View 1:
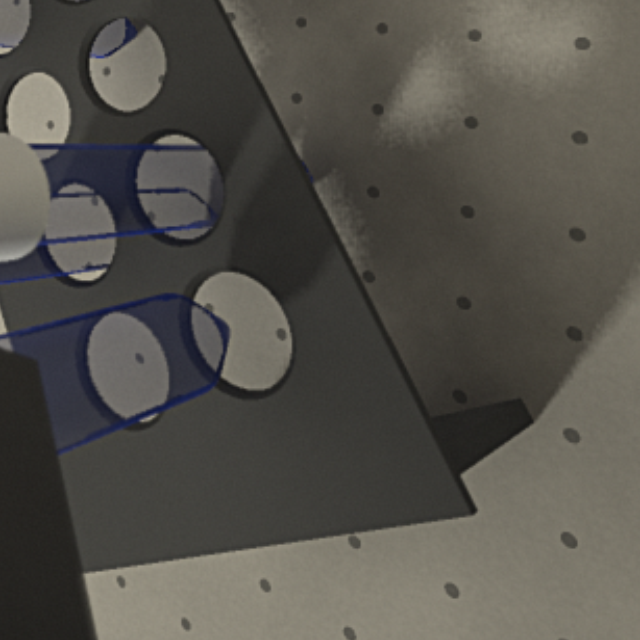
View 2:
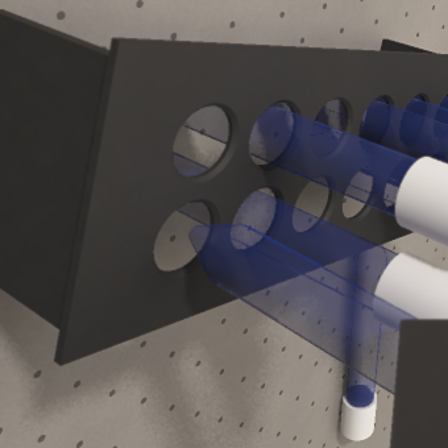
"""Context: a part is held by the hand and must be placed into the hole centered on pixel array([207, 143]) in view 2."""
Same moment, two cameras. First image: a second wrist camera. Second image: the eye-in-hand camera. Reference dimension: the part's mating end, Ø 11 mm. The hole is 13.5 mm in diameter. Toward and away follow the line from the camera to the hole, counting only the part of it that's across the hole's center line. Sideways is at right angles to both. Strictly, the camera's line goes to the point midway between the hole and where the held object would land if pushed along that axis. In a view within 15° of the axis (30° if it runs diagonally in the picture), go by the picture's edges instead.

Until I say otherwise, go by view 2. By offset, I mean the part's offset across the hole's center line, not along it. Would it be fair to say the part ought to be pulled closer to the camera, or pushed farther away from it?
pulled
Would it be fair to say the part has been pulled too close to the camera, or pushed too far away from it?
pushed
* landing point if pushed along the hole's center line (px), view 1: [222, 329]
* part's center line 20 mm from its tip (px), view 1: [131, 359]
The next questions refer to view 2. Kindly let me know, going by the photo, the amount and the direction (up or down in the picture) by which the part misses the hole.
Down, 14.9 mm
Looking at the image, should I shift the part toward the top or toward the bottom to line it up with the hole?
Shift it toward the top of the image.
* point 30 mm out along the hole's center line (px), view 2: [337, 200]
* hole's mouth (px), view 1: [121, 367]
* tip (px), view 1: [220, 330]
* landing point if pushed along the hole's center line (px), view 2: [192, 231]
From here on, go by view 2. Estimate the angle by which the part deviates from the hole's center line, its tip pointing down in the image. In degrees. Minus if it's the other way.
-2
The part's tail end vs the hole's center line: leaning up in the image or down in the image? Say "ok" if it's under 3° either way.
ok
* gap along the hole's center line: 0.7 mm
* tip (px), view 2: [194, 232]
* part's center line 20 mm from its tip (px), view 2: [272, 278]
